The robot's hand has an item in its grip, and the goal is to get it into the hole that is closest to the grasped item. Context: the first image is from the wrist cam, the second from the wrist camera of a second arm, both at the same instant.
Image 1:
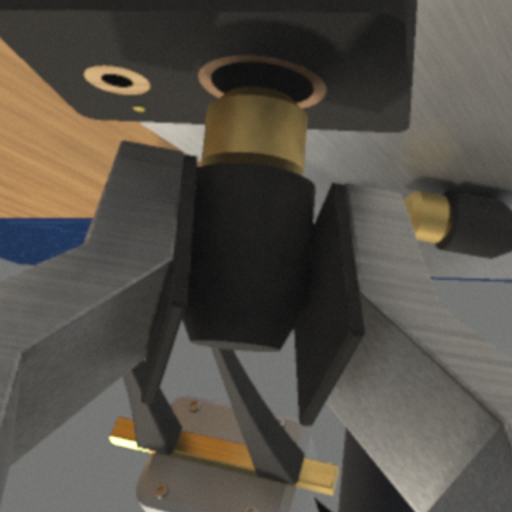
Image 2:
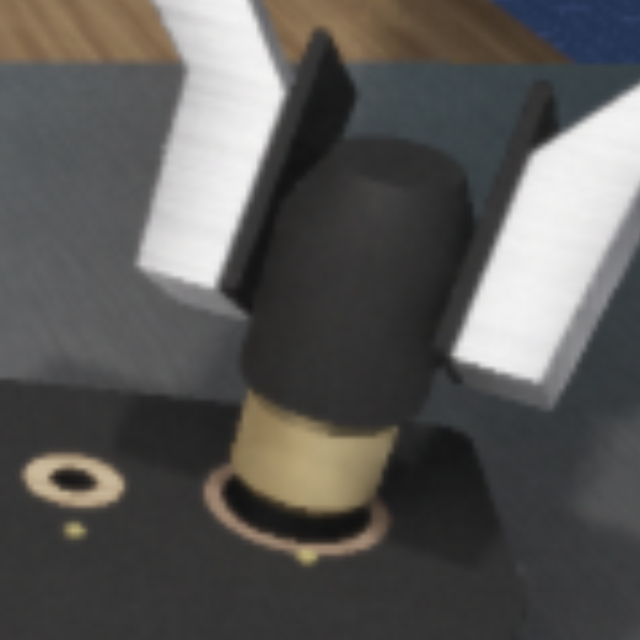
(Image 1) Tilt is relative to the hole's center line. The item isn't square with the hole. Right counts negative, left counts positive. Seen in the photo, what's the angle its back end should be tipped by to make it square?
2°
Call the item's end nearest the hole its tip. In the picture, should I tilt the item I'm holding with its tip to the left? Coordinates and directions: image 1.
No
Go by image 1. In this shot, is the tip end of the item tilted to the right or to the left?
It's tilted to the left.
